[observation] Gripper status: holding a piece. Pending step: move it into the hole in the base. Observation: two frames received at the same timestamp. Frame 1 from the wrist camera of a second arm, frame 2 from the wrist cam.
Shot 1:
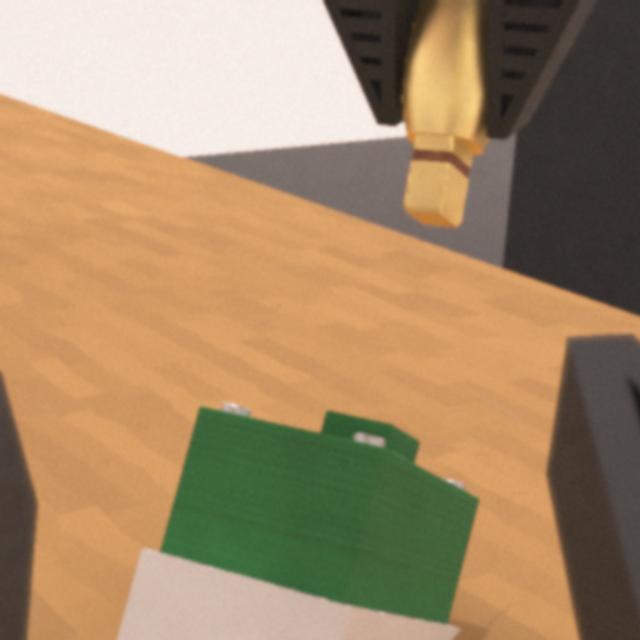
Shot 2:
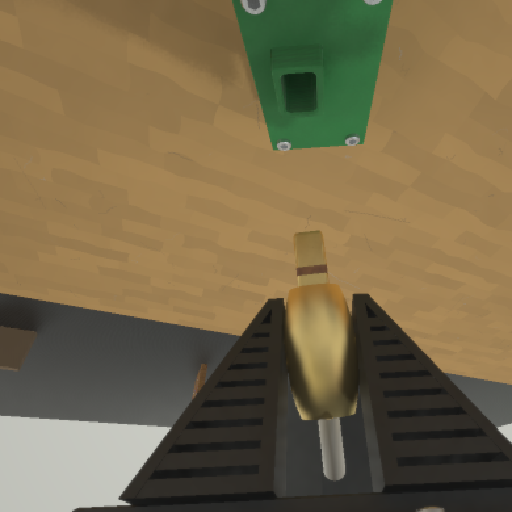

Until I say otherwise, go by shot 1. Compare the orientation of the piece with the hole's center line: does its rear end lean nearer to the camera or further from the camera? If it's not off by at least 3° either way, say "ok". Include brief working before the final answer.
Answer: Tip at (431, 219)
30 mm back along its center line: (455, 82)
If it were straight, that would be at (466, 87)
The difference has a component of 3.1 px nearer to the camera
At about 1.62 px/mm, that's 3.1 / 1.62 = 1.9 mm
Its rear end leans asin(1.9 / 30) = 4° that way, so its tip points further from the camera
Answer: nearer

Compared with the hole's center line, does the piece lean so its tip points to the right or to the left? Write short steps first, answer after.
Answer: Tip at (431, 219)
30 mm back along its center line: (455, 82)
If it were straight, that would be at (466, 87)
The difference has a component of 11.8 px to the left
At about 4.65 px/mm, that's 11.8 / 4.65 = 2.5 mm
Its rear end leans asin(2.5 / 30) = 5° that way, so its tip points to the right
Answer: right

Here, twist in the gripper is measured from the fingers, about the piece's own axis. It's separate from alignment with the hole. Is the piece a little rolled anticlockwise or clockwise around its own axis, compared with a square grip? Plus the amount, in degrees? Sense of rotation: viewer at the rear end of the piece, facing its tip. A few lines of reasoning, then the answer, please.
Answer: Across its tip, its midline runs from (414, 217) to (449, 221)
Square in the fingers, that would run from (414, 217) to (449, 221)
So it's rolled about 0°
Answer: 0°

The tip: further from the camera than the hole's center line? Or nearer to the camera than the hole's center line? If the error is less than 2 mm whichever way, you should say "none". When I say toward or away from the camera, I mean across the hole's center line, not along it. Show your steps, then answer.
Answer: Shot 1: tip at (431, 219), hole at (374, 425)
Shot 2: tip at (308, 240), hole at (300, 95)
Let g be the gap along the axis, d the offset away from shot 1's camera, and s the offset to the right in shot 1
s ≈ 0.6 mm
In shot 1 it looks 45.9 mm out along the axis: 0.99 g - 0.1 d = 45.9
In shot 2 it looks 37.3 mm out along the axis: 0.78 g + 0.57 d + 0.24 s = 37.3
Solving: g = 46.5 mm, d = 1.5 mm
Answer: none

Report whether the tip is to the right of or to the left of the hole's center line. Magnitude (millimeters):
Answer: right, 0.6 mm

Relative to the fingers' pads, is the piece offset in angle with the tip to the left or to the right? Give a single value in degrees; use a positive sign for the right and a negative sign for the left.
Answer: 3
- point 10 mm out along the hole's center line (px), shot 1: (386, 380)
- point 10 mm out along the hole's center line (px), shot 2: (301, 125)
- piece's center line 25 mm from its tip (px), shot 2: (317, 318)
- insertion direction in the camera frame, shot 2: [-0.06, -1.00, 0.07]
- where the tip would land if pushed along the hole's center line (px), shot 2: (300, 99)
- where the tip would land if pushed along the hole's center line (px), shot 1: (376, 426)
